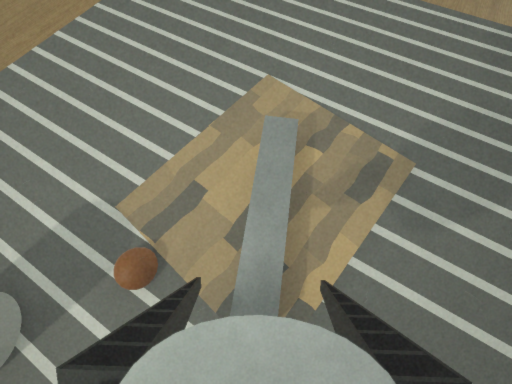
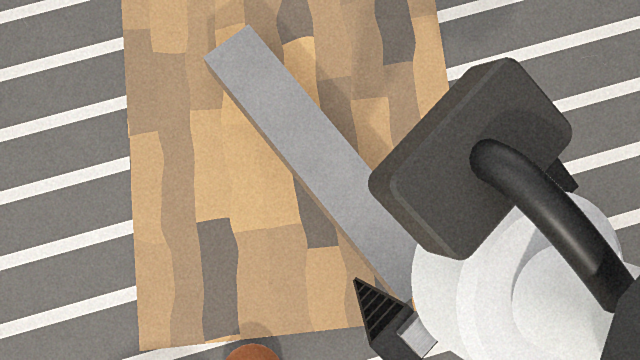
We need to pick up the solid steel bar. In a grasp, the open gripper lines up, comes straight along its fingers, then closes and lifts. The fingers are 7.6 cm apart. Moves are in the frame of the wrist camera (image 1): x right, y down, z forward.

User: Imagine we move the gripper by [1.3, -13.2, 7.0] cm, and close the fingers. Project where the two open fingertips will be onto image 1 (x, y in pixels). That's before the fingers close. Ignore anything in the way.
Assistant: [232, 114] and [312, 115]

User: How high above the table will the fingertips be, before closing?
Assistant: 5.8 cm

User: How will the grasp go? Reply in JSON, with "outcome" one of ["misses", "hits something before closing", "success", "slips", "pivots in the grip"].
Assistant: {"outcome": "misses"}

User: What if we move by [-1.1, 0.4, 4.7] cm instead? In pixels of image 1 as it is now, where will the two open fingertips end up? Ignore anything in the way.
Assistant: [202, 264] and [291, 266]

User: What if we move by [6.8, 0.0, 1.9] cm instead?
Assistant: [301, 271] and [407, 274]

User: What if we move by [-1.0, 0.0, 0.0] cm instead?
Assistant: [185, 282] and [304, 285]

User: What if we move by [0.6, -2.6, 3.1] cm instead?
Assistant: [218, 233] and [316, 235]
